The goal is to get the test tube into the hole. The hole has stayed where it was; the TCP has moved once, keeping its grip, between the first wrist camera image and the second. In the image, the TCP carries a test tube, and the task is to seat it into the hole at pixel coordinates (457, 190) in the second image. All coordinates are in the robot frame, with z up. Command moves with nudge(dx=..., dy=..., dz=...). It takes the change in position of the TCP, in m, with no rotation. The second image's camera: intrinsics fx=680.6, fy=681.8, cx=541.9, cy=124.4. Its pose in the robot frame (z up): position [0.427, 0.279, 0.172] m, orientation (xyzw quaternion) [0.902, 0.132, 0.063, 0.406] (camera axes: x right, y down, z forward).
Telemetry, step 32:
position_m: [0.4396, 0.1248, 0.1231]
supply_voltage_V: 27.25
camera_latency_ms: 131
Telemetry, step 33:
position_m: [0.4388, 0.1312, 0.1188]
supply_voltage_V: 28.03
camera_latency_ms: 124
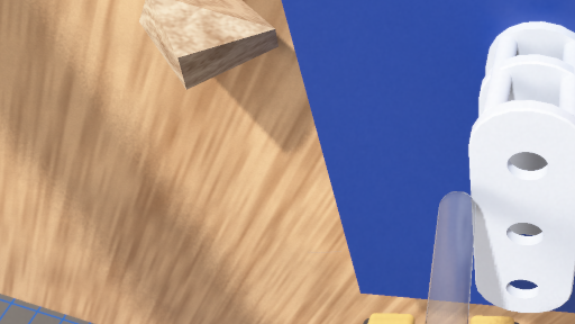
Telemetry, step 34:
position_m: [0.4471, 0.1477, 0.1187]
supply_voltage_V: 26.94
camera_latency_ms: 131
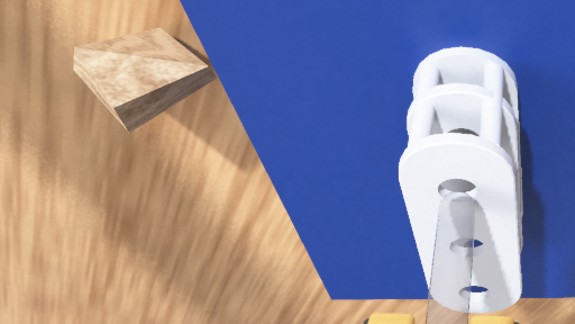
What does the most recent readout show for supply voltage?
26.94 V
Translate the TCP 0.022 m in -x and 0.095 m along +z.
nudge(dx=-0.0220, dy=0.0000, dz=0.0950)
